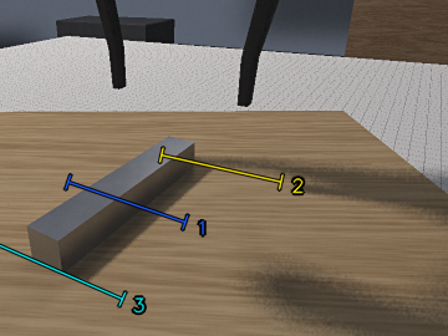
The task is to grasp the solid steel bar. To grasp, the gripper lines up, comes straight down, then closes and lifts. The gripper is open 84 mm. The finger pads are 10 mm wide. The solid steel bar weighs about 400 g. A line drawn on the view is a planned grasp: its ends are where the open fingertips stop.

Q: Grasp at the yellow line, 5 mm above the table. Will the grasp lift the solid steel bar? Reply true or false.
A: false
